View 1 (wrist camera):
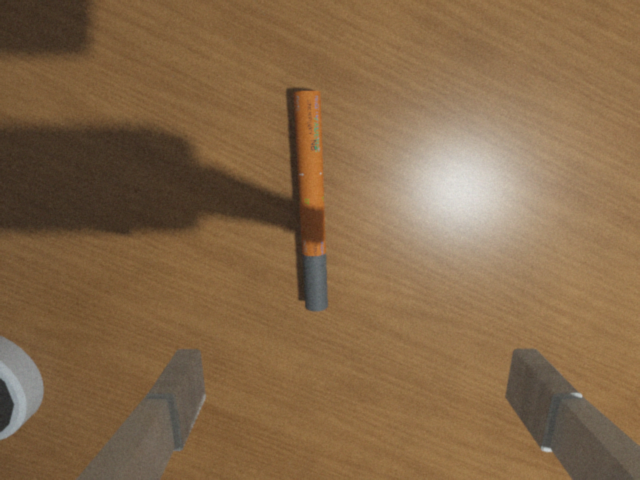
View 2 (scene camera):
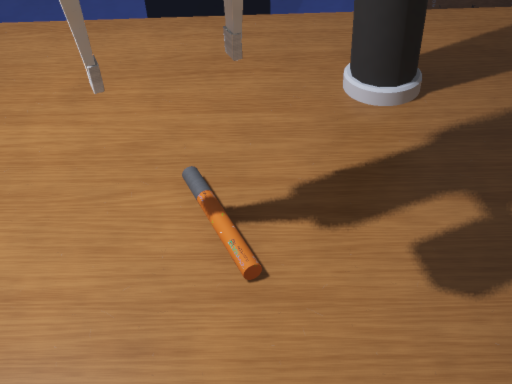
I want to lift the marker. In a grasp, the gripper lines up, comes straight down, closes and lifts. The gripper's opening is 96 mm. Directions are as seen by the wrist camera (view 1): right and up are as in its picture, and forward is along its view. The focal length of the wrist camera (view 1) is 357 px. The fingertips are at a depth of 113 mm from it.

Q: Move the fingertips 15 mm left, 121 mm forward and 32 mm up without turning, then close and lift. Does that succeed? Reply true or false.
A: false
